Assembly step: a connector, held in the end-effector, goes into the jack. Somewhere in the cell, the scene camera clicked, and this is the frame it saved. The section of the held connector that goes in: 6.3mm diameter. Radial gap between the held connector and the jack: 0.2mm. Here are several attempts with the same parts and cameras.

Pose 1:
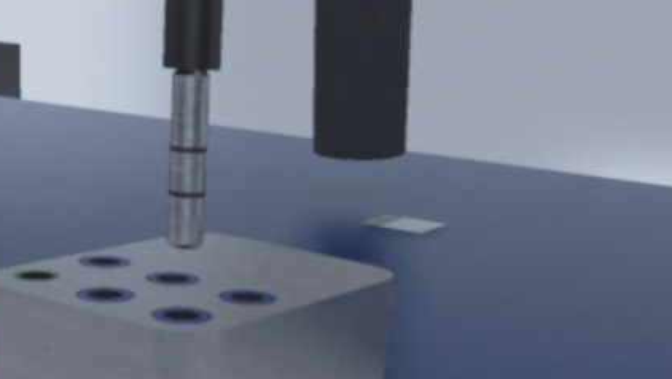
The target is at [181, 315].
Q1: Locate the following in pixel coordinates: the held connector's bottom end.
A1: [184, 246]
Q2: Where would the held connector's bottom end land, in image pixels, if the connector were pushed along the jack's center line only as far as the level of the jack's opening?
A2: [182, 315]
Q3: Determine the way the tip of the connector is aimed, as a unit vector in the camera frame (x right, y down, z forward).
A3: [-0.06, 0.95, 0.31]

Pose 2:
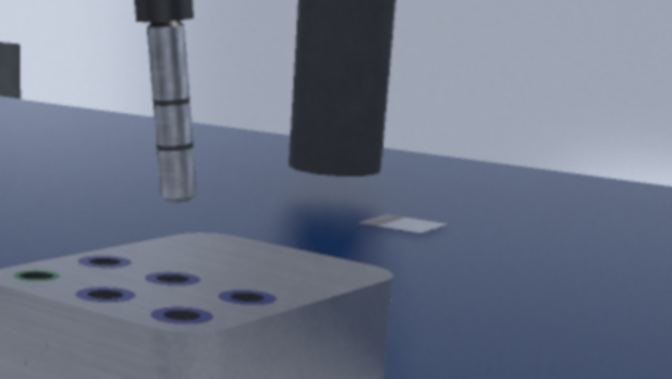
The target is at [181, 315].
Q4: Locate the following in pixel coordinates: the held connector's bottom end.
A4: [179, 200]
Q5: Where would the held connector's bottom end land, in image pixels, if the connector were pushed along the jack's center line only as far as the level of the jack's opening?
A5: [175, 311]
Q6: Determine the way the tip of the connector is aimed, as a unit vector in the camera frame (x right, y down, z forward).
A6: [0.05, 0.93, 0.36]

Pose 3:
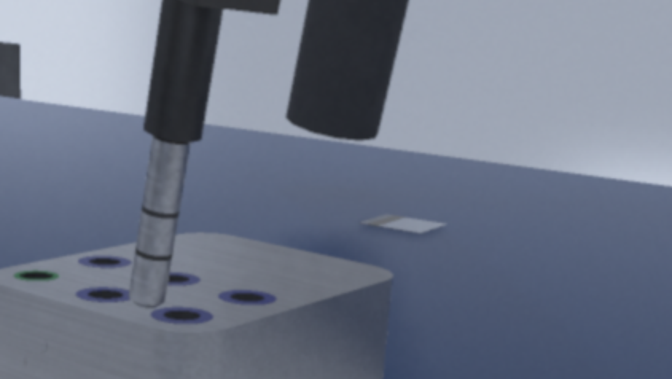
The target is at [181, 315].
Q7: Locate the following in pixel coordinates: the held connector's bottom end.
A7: [146, 303]
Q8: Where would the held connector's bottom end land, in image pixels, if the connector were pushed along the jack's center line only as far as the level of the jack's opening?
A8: [145, 319]
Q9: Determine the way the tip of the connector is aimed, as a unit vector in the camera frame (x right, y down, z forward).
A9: [-0.18, 0.89, 0.42]

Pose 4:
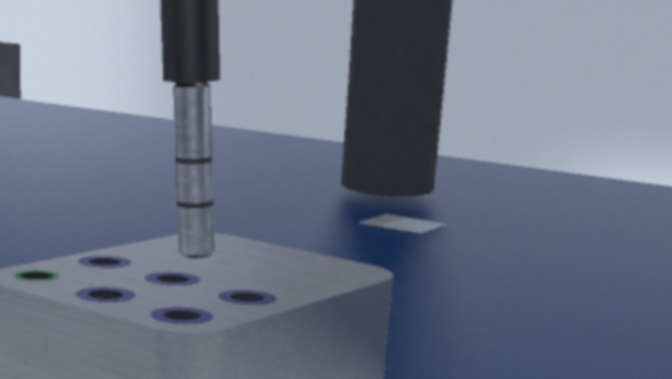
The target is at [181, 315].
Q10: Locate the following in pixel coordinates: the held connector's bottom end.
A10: [196, 255]
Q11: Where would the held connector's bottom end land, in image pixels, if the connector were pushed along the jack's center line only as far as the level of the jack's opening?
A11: [194, 314]
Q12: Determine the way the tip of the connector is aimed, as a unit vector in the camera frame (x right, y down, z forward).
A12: [0.01, 0.94, 0.34]

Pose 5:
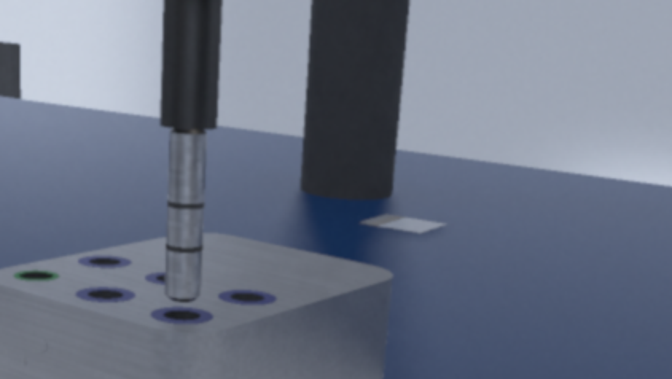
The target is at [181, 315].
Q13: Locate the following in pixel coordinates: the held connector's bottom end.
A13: [182, 299]
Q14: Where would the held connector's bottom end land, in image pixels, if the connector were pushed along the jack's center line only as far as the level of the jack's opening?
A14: [181, 315]
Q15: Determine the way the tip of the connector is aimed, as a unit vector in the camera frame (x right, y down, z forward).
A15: [-0.05, 0.95, 0.32]
